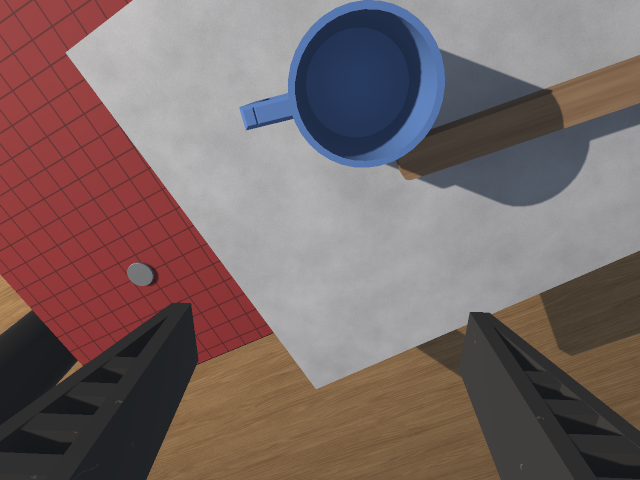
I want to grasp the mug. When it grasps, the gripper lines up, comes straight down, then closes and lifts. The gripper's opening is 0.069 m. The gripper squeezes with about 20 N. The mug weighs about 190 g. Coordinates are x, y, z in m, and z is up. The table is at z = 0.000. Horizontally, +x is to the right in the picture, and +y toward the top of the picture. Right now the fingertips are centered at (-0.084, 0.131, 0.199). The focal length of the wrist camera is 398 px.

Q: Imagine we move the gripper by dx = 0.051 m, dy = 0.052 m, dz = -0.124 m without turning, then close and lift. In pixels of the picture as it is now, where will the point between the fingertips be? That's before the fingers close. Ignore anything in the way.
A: (436, 95)

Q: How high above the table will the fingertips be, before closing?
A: 0.075 m

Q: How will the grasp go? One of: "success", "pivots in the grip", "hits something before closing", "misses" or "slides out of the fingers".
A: success
